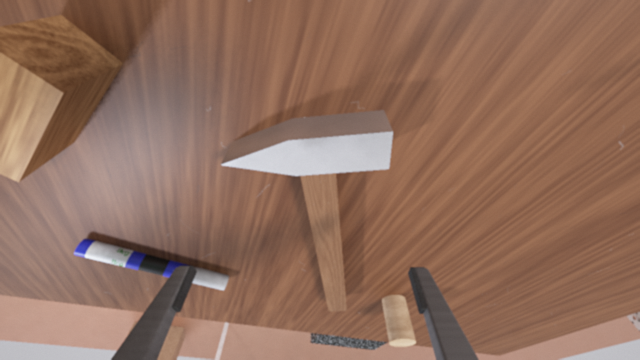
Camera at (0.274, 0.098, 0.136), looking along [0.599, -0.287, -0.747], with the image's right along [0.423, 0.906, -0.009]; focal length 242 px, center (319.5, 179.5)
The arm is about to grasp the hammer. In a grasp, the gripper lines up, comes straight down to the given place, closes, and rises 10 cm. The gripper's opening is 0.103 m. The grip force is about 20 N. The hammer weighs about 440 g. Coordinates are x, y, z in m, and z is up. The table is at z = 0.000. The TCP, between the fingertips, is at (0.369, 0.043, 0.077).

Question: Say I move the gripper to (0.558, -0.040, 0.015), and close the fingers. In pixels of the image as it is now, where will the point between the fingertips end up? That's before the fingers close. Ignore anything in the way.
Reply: (317, 305)

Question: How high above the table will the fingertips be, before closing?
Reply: 0.015 m

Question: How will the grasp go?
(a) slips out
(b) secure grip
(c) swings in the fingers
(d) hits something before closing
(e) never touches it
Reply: c

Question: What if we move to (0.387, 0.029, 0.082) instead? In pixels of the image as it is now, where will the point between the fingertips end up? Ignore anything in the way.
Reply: (293, 296)

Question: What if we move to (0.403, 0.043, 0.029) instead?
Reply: (328, 227)
